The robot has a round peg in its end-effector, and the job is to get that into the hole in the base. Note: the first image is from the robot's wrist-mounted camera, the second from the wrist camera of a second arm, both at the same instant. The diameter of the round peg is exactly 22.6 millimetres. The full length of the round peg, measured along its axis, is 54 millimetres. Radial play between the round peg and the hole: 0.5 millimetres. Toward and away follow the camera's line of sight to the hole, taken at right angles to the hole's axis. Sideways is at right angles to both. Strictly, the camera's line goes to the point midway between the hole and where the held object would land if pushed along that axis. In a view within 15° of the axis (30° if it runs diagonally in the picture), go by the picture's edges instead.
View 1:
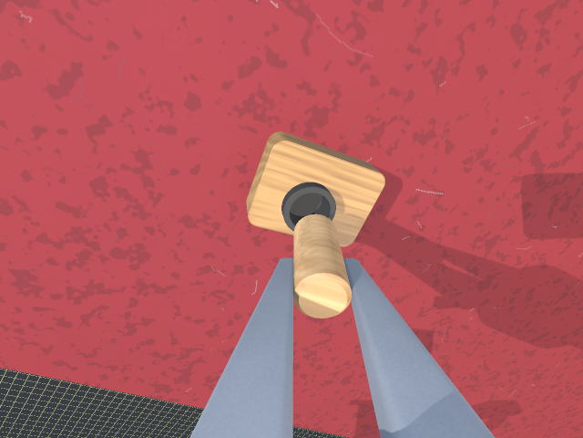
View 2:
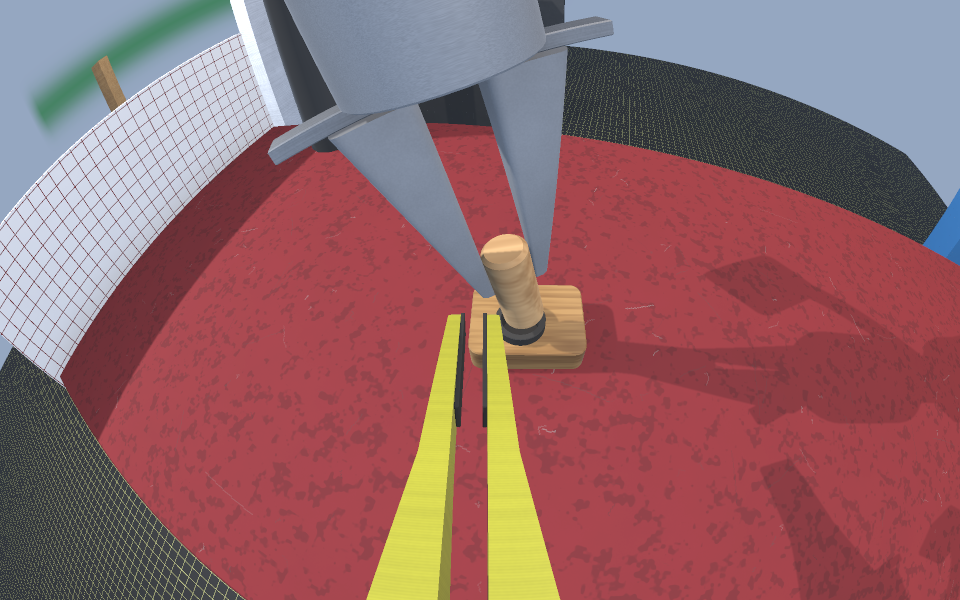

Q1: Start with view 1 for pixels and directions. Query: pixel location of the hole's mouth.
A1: (310, 211)
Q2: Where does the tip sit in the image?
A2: (314, 231)
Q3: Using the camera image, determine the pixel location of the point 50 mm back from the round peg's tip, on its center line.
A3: (322, 293)
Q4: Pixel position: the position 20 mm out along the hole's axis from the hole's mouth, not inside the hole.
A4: (319, 230)
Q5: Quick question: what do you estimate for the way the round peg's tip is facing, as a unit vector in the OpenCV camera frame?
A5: [0.01, -0.45, 0.89]
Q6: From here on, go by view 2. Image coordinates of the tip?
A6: (524, 313)
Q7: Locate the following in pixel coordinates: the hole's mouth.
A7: (520, 318)
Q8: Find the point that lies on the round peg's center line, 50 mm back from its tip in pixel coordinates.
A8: (504, 253)
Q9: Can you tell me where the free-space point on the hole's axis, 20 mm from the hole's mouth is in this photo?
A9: (520, 297)
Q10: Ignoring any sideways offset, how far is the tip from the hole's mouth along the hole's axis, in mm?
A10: 12 mm
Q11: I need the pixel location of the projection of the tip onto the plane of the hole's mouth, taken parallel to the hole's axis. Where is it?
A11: (523, 325)
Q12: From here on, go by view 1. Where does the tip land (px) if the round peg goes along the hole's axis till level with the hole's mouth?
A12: (309, 220)
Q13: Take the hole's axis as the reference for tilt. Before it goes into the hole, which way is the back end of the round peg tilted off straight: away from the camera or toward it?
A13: The back end is tilted 7° toward the camera.
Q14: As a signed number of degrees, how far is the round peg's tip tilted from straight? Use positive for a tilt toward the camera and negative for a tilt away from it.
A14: -7°
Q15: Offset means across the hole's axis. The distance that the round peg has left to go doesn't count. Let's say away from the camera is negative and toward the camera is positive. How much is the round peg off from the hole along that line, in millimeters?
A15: -5 mm
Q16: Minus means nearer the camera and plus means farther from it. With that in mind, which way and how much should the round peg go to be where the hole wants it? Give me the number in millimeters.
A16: -5 mm
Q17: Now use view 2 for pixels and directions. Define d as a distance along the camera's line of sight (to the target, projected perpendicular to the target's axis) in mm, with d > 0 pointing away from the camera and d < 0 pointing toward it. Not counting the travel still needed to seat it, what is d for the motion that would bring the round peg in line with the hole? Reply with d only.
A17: 5
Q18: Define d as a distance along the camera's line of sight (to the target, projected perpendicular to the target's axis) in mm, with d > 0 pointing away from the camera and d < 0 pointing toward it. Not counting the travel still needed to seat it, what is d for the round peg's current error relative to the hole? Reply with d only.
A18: -5
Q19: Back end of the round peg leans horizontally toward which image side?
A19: Left
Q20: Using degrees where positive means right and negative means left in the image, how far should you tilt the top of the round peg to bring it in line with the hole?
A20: 11°
